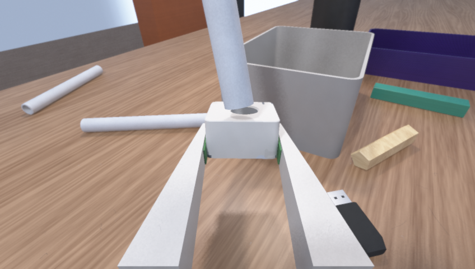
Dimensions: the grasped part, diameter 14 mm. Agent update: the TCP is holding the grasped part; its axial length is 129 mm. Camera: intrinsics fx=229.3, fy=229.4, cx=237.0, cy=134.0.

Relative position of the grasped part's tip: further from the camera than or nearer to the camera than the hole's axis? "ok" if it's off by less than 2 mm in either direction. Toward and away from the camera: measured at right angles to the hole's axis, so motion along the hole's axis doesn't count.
Nearer

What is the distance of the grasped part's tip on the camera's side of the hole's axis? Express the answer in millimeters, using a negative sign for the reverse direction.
+14.8

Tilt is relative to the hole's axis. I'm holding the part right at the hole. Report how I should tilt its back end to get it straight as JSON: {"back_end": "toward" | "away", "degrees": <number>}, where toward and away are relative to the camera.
{"back_end": "toward", "degrees": 6.2}

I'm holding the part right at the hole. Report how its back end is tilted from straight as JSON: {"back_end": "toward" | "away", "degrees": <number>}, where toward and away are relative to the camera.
{"back_end": "away", "degrees": 6.2}

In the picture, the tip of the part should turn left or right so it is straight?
left

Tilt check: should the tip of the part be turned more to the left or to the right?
left
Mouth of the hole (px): [244, 109]
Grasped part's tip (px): [239, 105]
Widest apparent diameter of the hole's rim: 27 px
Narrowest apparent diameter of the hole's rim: 8 px
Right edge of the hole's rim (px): [257, 109]
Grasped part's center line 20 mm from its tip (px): [230, 62]
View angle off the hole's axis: 72.1°
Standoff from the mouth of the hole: 6.6 mm
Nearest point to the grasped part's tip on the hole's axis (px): [244, 97]
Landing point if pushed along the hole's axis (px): [239, 118]
